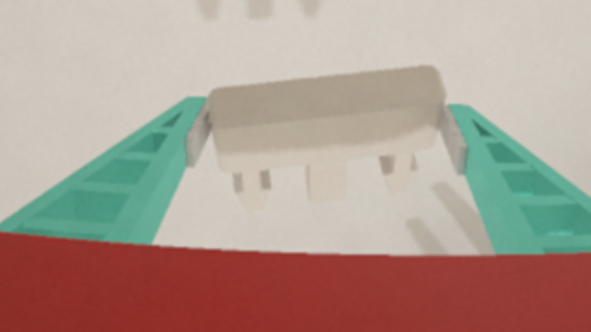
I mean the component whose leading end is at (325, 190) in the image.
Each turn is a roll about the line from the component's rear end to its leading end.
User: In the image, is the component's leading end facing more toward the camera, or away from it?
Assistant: Away

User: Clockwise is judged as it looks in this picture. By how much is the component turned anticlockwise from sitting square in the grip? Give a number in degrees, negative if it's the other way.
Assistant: +10
